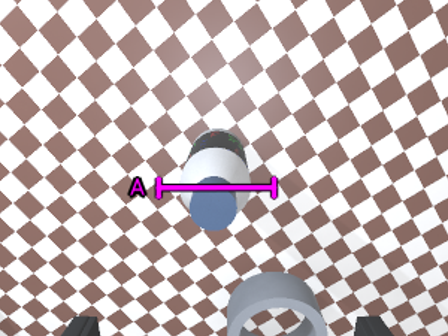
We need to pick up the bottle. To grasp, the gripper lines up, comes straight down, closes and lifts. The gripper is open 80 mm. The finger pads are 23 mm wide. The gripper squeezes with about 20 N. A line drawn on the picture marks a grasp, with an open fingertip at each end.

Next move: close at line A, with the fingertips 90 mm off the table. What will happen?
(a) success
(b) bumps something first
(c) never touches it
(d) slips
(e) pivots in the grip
a
